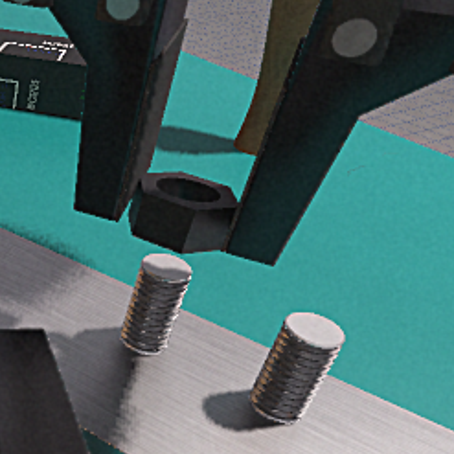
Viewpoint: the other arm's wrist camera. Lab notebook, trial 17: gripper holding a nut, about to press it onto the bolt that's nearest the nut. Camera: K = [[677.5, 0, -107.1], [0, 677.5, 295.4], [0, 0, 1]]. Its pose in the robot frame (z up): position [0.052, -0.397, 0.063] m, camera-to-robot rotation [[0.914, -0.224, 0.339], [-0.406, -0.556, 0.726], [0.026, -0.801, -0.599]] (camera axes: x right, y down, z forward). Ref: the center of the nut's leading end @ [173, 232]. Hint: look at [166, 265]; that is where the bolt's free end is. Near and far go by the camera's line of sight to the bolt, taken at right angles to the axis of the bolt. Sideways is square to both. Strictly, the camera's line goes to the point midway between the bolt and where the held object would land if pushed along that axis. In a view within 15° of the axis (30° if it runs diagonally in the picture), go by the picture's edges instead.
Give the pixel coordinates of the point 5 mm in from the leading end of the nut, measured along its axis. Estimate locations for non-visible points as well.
[182, 207]
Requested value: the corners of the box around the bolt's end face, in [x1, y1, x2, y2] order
[141, 252, 192, 279]
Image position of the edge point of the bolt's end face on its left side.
[142, 259]
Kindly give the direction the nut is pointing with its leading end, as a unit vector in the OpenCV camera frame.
[-0.07, 0.85, 0.53]
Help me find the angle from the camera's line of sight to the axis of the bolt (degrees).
59 deg
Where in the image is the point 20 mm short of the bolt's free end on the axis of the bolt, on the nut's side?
[196, 174]
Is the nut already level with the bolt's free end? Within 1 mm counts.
no
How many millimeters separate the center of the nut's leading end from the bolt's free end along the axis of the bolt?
10 mm
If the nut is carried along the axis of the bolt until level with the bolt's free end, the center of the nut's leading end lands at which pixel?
[159, 278]
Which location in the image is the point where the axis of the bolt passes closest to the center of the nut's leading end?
[181, 220]
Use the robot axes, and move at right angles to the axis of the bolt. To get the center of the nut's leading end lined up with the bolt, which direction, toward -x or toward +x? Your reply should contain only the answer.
+x
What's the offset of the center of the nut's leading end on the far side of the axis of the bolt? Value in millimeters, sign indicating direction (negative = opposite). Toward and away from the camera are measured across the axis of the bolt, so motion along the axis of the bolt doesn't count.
-5
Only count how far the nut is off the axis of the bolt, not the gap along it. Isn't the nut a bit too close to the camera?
Yes
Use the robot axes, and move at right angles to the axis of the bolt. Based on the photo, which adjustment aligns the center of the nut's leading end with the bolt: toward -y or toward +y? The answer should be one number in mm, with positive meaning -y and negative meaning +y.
-3
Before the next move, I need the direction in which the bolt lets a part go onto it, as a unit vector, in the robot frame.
[0.00, 0.00, -1.00]
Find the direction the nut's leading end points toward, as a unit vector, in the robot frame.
[-0.08, -0.06, -1.00]
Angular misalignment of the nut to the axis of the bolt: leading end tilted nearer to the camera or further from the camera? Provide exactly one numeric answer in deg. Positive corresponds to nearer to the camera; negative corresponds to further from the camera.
6
